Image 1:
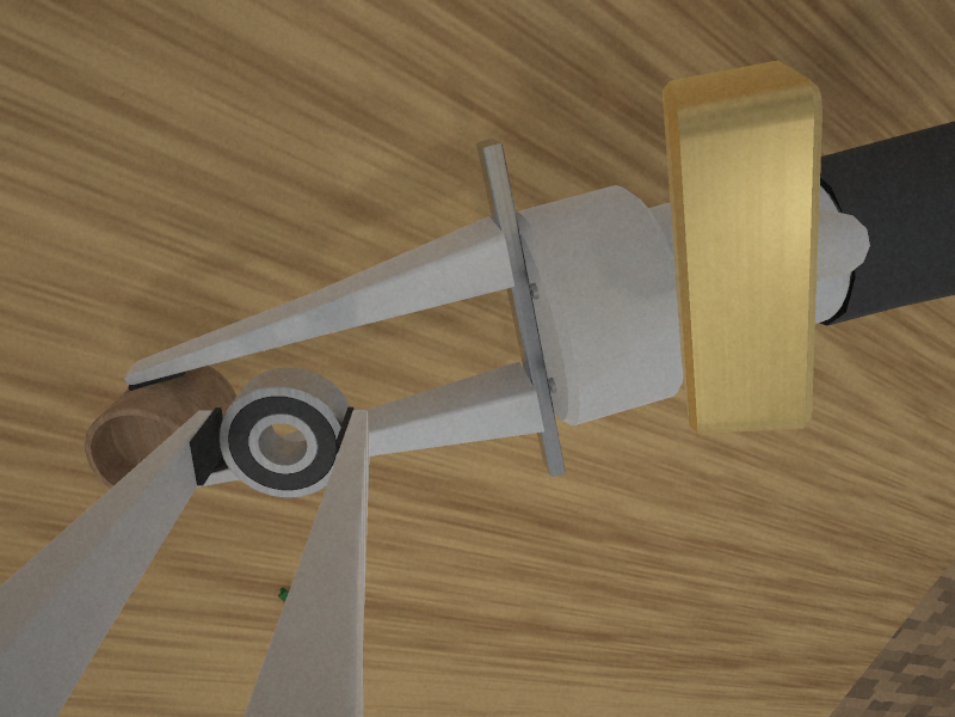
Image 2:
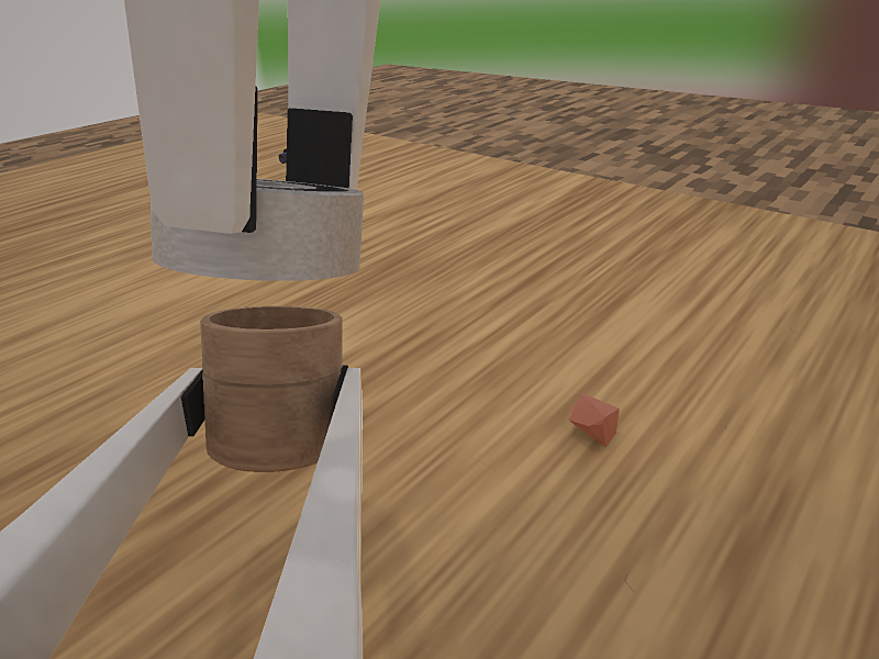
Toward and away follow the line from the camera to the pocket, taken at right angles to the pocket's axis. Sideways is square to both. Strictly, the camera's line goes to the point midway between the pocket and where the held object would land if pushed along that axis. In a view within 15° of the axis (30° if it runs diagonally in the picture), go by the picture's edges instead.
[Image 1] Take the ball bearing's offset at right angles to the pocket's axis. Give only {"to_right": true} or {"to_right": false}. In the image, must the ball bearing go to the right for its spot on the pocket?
{"to_right": false}

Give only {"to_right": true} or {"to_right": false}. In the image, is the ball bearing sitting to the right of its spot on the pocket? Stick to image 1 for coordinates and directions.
{"to_right": true}

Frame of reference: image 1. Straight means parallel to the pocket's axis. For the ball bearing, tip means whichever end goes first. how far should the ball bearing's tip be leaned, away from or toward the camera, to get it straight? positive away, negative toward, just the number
-5°

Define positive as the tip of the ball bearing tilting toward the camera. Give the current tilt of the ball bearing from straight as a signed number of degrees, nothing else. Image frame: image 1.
-5

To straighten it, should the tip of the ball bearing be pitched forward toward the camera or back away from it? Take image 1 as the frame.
The tip should be pitched forward toward the camera.

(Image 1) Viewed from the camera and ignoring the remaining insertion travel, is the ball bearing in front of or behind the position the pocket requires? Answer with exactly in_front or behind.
in_front

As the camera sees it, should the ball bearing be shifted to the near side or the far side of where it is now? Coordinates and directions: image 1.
the far side

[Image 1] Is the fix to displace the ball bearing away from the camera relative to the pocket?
Yes
